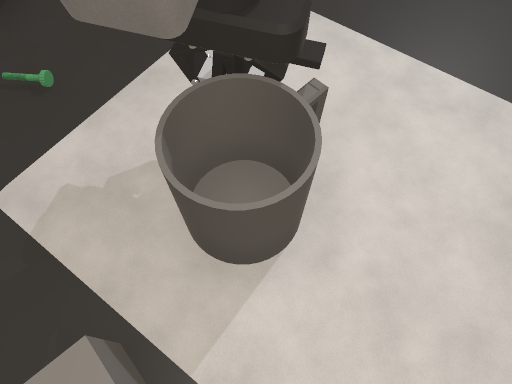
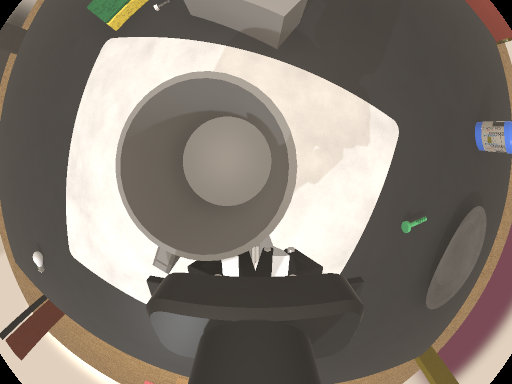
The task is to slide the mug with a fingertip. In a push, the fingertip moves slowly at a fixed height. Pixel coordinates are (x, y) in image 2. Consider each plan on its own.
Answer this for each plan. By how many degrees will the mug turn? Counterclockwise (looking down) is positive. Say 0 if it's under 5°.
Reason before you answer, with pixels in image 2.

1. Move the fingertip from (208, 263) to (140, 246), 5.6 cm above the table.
Center of mass: (213, 170)
Looking along the push, its line passes 6.3 cm left of the center of mass.
Pushing on the left turns it clockwise.
Answer: -22

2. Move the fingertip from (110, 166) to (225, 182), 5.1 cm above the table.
Center of mass: (213, 170)
Looking along the push, its line passes 0.5 cm right of the center of mass.
Pushing on the right turns it counterclockwise.
Answer: 8

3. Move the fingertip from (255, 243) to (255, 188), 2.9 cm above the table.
Center of mass: (213, 170)
Looking along the push, its line passes 2.9 cm right of the center of mass.
Pushing on the right turns it counterclockwise.
Answer: 8
